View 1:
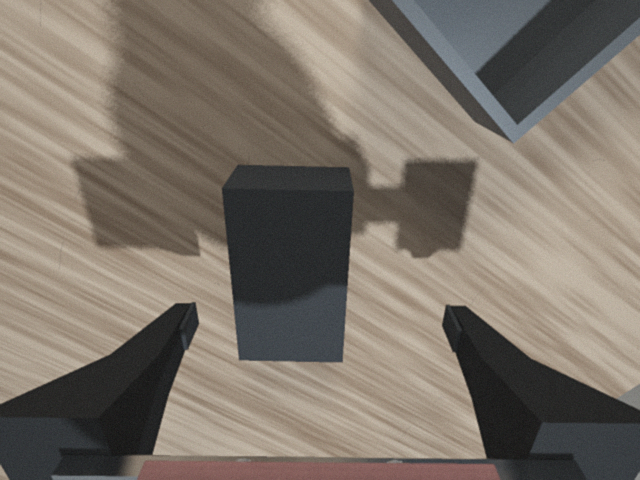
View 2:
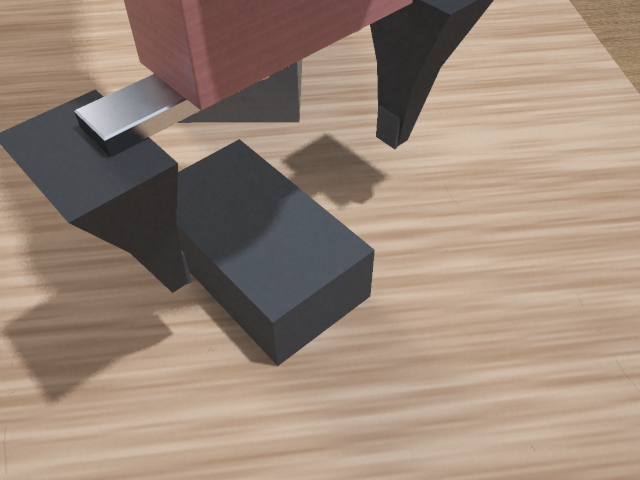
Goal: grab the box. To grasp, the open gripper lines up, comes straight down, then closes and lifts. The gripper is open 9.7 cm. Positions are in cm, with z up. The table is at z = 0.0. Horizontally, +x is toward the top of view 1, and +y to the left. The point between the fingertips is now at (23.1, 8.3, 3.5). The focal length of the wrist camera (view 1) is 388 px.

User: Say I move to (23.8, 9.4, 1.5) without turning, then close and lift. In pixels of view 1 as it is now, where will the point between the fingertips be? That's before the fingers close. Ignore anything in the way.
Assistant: (295, 271)

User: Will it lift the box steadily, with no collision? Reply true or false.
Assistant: true

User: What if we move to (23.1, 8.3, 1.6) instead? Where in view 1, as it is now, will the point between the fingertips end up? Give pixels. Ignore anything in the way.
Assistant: (320, 285)

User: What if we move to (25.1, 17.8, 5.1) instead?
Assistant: (40, 296)

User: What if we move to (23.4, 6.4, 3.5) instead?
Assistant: (368, 308)

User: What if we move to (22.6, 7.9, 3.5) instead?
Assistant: (331, 325)
